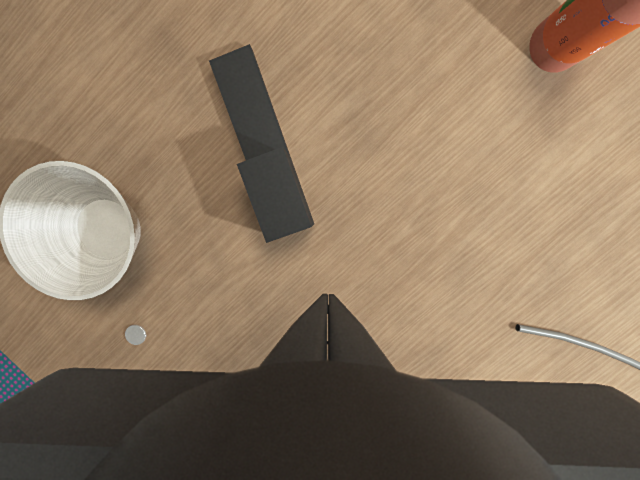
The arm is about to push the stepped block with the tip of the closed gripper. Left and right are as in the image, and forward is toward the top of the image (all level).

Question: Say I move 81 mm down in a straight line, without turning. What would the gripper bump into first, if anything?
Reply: Nothing
